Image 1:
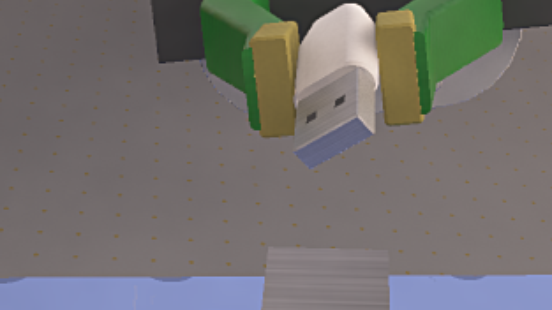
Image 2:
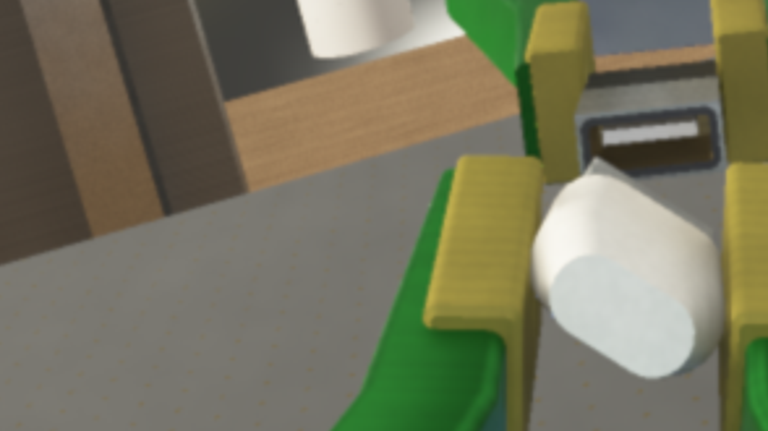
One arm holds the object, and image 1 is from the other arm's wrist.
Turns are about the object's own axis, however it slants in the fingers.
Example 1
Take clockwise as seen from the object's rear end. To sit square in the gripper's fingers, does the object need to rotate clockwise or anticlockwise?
Anticlockwise
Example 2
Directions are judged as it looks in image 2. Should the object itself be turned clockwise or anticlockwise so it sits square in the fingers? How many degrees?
29.8° anticlockwise
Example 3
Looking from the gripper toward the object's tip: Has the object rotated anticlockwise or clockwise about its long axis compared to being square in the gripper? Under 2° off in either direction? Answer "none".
Clockwise
